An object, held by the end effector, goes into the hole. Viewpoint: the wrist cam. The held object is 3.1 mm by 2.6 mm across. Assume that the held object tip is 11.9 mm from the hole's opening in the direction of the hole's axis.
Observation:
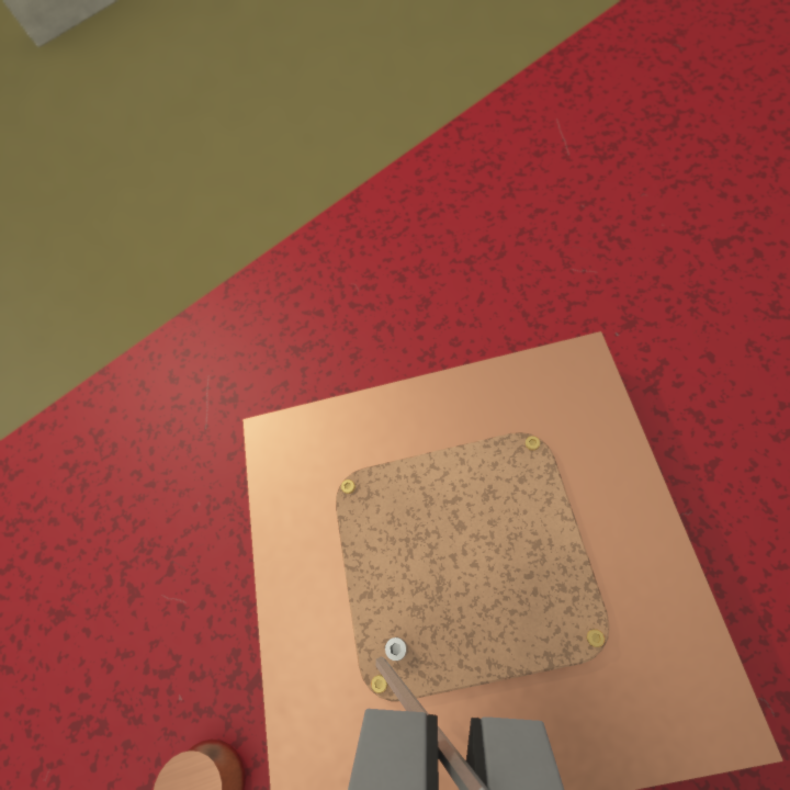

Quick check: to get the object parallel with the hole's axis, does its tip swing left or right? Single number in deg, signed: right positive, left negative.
+20

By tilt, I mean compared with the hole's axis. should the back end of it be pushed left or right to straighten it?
left

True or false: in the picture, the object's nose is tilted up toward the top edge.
True

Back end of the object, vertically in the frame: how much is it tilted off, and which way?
11°, down

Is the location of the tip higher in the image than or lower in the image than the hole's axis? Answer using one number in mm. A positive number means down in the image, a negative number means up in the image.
+3.1

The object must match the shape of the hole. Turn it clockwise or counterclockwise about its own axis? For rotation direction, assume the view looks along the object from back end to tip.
Counterclockwise

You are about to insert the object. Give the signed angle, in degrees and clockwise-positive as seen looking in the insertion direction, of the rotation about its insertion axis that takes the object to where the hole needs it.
-15°

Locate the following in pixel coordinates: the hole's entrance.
(395, 649)

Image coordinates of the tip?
(380, 662)

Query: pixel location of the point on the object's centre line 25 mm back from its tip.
(399, 688)

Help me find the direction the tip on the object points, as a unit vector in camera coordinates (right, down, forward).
[-0.19, 0.24, 0.95]

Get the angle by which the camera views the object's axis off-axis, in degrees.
15

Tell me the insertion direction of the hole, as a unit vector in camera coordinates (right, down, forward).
[0.16, 0.41, 0.90]

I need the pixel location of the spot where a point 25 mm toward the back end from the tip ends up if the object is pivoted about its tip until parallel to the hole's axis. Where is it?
(360, 664)

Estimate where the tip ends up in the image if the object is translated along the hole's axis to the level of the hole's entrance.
(388, 661)
